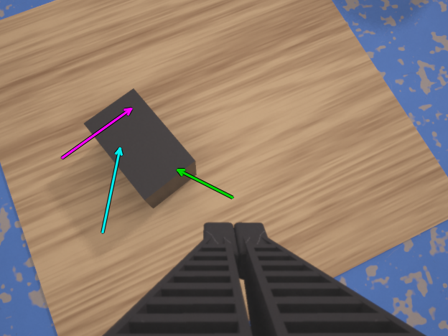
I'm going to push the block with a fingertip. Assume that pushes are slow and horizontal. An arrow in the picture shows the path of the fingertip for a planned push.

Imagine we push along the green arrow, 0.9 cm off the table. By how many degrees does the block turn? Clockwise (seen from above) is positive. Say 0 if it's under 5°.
0
